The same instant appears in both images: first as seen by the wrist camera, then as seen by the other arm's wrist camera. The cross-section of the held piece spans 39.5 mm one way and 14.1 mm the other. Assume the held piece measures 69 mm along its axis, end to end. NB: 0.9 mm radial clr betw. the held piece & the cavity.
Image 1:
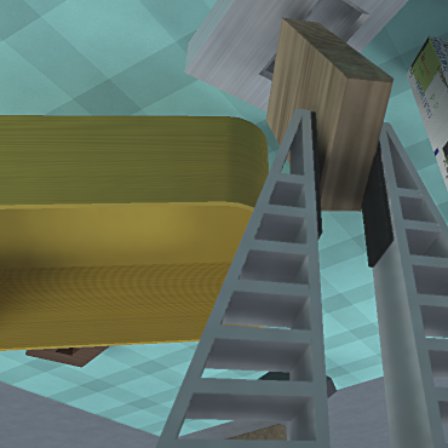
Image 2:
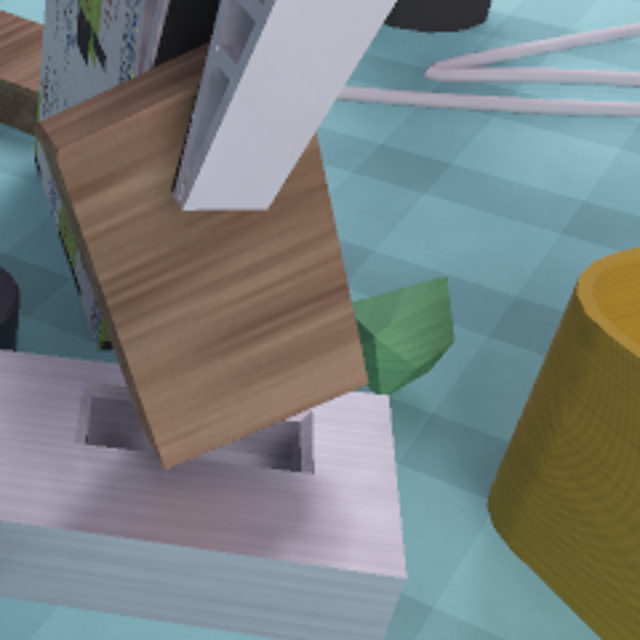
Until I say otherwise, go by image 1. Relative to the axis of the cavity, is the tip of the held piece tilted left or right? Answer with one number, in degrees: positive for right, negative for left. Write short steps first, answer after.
Tip at (291, 71)
50 mm back along its center line: (331, 121)
If it were straight, that would be at (301, 169)
The difference has a component of 36.5 px right
At about 3.31 px/mm, that's 36.5 / 3.31 = 11.0 mm
Its rear end leans asin(11.0 / 50) = 13° that way, so its tip points left
So: -13

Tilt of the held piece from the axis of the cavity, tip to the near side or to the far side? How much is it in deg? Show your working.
Tip at (291, 71)
50 mm back along its center line: (331, 121)
If it were straight, that would be at (301, 169)
The difference has a component of 34.7 px to the near side
At about 2.32 px/mm, that's 34.7 / 2.32 = 15.0 mm
Its rear end leans asin(15.0 / 50) = 17° that way, so its tip points to the far side
So: Far side, 17°

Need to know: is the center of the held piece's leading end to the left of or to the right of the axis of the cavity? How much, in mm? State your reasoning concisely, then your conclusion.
Tip at (291, 71), cavity at (312, 45)
Gap along the axis ≈ 8.6 mm
Pushed straight in, it lands at (289, 58)
Its miss has a component of 24.5 px left
Scale that way ≈ 2.59 px/mm
Offset = 24.5 / 2.59 = 9.5 mm
So: Left, 9.5 mm

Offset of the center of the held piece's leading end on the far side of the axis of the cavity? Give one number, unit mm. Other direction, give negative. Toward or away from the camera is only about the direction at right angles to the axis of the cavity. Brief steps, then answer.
Image 1: tip at (291, 71), cavity at (312, 45)
Image 2: tip at (252, 410), cavity at (194, 425)
Let g be the gap along the axis, d the offset away from image 1's camera, and s the offset to the right in image 1
s ≈ -9.5 mm
In image 1 it looks 8.3 mm out along the axis: 0.57 g + 0.82 d + 0.03 s = 8.3
In image 2 it looks 9.9 mm across the axis (right is positive): 0.69 d - 0.72 s = 9.9
Solving: g = 8.7 mm, d = 4.4 mm
So: 4.4

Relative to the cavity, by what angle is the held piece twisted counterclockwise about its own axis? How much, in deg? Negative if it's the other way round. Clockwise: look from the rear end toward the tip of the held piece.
23

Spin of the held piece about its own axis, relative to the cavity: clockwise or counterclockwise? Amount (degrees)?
Counterclockwise, 23°
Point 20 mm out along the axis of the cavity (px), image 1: (317, 77)
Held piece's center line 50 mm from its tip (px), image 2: (188, 185)
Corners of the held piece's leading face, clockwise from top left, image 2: (148, 432), (333, 353), (362, 386), (169, 468)
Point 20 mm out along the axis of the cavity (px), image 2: (210, 343)
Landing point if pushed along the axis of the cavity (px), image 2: (244, 445)
